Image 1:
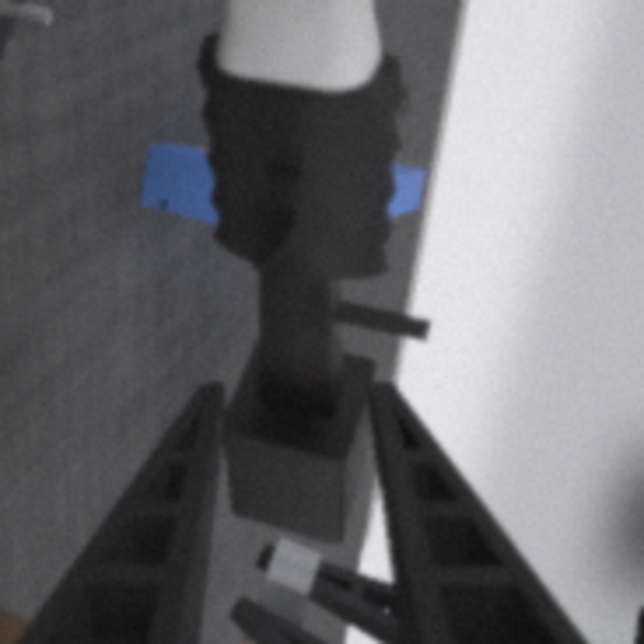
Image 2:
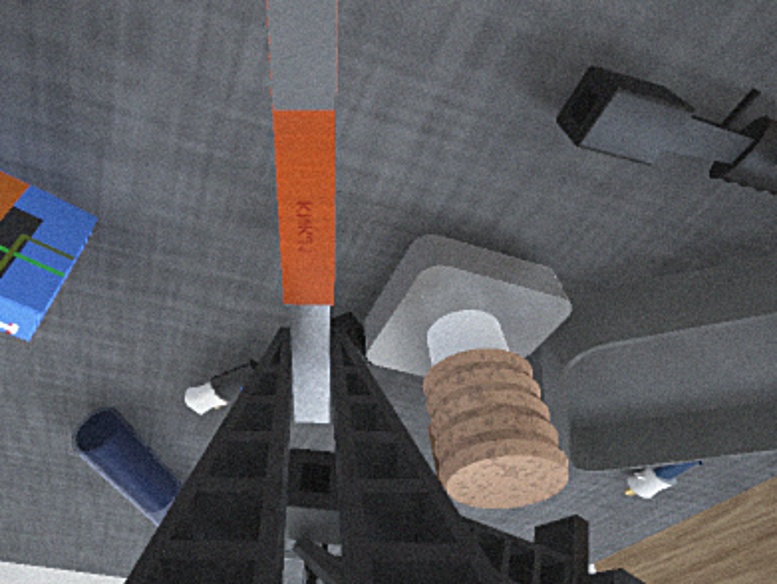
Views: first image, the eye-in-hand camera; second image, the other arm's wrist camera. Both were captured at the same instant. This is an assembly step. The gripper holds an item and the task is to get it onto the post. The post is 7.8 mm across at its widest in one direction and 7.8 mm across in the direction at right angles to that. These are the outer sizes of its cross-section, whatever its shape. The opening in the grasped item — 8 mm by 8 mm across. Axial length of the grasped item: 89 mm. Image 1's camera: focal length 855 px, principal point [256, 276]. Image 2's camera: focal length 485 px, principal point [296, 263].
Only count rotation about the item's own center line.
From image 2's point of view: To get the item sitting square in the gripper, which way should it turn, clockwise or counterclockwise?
Clockwise
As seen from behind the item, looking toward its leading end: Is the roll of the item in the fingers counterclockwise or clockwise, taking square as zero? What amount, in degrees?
Clockwise, 18°
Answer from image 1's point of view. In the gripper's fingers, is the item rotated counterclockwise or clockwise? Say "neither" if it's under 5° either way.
Clockwise
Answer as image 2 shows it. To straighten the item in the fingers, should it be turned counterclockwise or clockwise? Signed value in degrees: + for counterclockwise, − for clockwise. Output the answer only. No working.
-18
